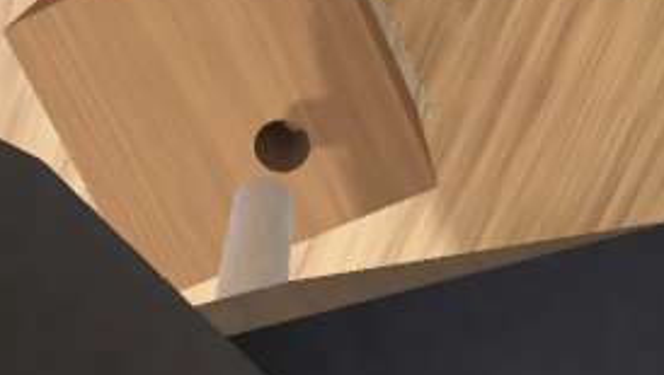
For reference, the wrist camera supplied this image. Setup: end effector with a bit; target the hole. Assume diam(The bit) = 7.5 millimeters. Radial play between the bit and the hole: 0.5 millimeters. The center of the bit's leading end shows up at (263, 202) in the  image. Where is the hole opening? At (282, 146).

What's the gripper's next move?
Move the bit 1.7 mm right and 2.6 mm away from the camera. Then push it straight in.
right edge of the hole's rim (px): (309, 149)
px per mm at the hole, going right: 6.6
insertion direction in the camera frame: [0.05, -0.43, 0.90]
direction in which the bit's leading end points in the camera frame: [0.05, -0.43, 0.90]
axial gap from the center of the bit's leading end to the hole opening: 31.8 mm
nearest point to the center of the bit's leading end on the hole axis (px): (274, 223)
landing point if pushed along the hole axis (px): (272, 129)
